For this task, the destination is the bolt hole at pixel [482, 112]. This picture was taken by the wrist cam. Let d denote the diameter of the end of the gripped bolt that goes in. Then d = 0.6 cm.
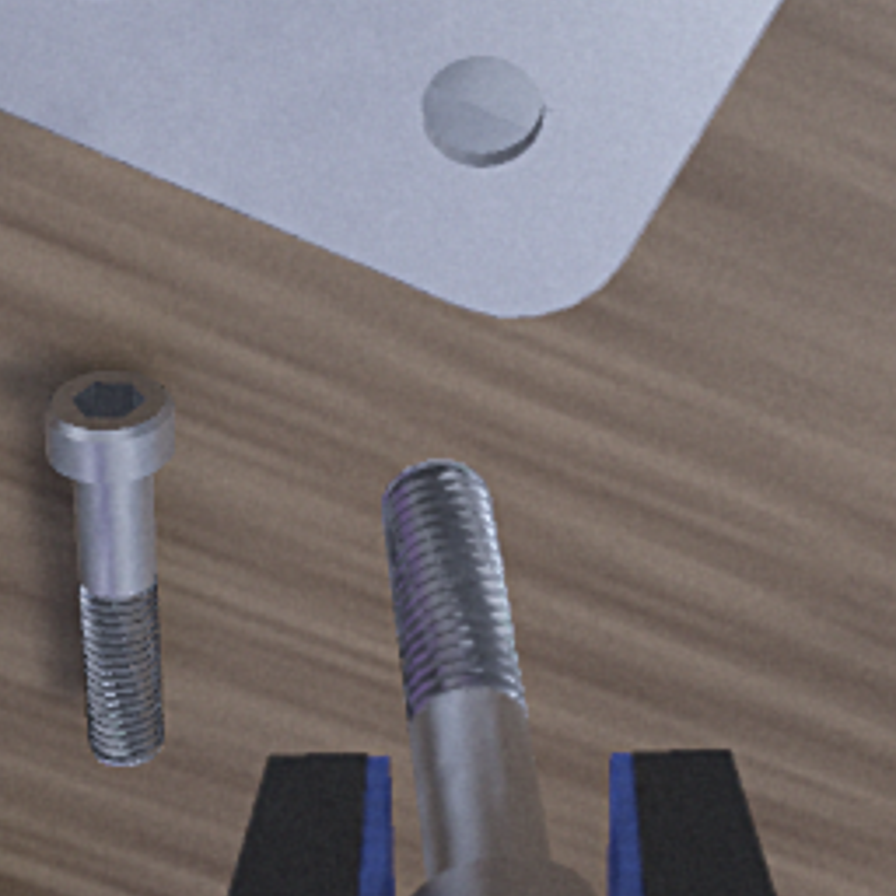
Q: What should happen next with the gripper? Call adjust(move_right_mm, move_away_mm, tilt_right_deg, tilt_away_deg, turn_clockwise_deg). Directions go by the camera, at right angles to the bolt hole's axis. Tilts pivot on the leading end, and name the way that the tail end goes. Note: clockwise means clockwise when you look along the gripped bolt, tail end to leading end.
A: adjust(2.7, -13.0, -6, -8, 0)
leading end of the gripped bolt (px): [435, 497]
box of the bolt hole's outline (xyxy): [420, 55, 543, 167]
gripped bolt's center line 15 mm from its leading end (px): [465, 708]
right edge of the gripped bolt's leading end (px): [488, 493]
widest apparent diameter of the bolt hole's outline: 123 px
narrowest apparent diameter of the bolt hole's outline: 111 px
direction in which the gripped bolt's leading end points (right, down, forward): [-0.13, -0.58, 0.80]
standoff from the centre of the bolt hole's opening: 21.1 mm
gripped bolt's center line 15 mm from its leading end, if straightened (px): [432, 677]
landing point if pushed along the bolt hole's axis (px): [438, 301]
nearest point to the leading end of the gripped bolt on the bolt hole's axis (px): [485, 288]
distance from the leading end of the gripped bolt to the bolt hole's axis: 13.3 mm
